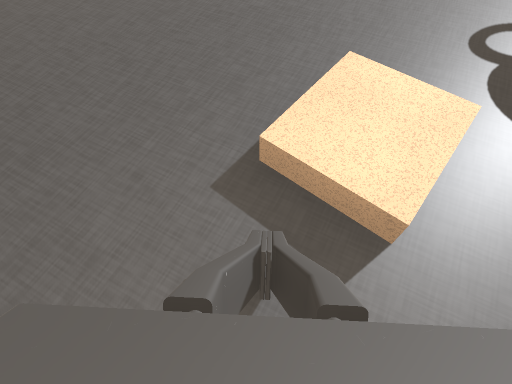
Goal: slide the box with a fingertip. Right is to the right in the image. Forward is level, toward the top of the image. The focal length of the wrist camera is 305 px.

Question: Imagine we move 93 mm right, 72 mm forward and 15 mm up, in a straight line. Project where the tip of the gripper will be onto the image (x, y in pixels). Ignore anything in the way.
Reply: (430, 118)

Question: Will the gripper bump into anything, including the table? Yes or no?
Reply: Yes

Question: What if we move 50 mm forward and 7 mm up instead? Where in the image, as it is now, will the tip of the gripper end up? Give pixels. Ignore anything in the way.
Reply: (264, 160)

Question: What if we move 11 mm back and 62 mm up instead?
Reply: (270, 208)
